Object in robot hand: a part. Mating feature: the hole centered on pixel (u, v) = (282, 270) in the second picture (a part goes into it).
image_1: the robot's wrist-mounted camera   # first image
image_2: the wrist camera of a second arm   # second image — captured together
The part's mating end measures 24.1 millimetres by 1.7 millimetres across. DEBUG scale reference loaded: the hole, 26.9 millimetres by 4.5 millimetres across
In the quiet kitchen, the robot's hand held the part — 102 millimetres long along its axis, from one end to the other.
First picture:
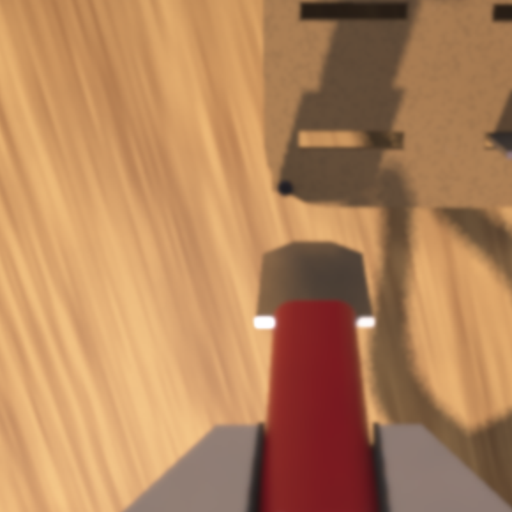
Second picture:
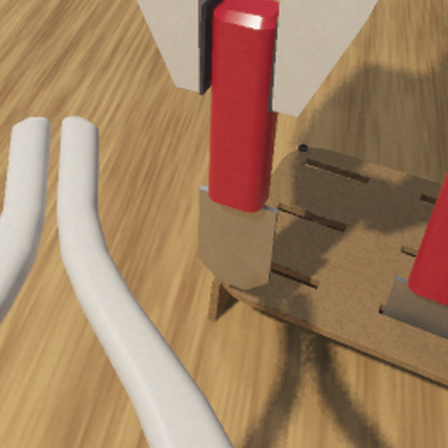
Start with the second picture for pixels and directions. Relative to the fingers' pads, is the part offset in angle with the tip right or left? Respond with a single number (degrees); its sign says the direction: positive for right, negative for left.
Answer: -1
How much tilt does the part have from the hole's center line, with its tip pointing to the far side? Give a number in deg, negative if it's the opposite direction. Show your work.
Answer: If it were straight, the part would be seen about 43° from end-on
It's seen about 39° from end-on
Its tail end leans 43 - 39 = 4° to the near side, so its tip points to the far side
=> 4
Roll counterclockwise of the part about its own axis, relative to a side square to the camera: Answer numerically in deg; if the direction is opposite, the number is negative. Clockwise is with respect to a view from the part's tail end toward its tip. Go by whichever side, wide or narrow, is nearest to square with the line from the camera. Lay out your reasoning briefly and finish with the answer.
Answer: Across its tip, its midline runs from (218, 279) to (245, 289)
Square to the camera, that would run from (217, 282) to (246, 285)
So it's rolled about 19° clockwise
=> -19
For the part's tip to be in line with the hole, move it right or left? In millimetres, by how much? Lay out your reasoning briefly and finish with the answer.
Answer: Tip at (232, 284), hole at (282, 270)
Gap along the axis ≈ 10.3 mm
Pushed straight in, it lands at (229, 304)
Its miss has a component of 46.4 px left
Scale that way ≈ 2.93 px/mm
Offset = 46.4 / 2.93 = 15.8 mm
=> right, 15.8 mm
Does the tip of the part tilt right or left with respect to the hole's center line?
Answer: right
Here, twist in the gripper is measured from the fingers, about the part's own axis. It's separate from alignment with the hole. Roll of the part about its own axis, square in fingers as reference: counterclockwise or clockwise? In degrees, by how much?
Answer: 0°
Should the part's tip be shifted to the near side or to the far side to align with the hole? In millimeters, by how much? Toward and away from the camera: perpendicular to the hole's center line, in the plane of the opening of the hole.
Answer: far side, 20.7 mm
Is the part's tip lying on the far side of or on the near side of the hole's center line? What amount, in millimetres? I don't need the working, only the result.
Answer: near side, 20.7 mm
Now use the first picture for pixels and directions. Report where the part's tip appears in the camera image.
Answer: (312, 242)
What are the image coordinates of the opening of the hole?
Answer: (351, 140)
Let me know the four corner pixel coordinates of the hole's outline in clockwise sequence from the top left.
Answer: (299, 132), (404, 132), (403, 149), (299, 149)
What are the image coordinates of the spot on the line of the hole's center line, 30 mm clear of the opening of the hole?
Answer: (362, 170)
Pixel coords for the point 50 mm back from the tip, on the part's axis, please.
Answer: (315, 350)
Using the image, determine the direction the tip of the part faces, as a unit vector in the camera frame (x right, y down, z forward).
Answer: [-0.02, -0.30, 0.95]
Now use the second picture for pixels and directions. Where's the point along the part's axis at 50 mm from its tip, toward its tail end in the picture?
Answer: (239, 171)
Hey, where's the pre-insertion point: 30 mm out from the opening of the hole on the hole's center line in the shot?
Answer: (295, 207)
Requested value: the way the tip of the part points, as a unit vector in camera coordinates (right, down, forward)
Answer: [0.05, 0.74, 0.68]
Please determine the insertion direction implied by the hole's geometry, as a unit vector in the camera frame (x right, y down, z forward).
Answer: [-0.01, 0.77, 0.63]
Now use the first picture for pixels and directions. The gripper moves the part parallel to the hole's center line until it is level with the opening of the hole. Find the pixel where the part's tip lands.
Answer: (311, 229)
